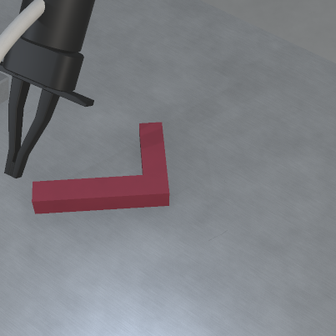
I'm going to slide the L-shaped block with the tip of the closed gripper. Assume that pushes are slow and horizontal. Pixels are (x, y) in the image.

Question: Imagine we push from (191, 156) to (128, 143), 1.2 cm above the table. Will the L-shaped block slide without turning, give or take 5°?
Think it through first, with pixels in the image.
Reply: In the image, it goes mostly left.
The center of mass is at (118, 180).
The push's line passes above the center of mass.
Pushing left, above the center of mass, turns it counterclockwise.
Answer: No
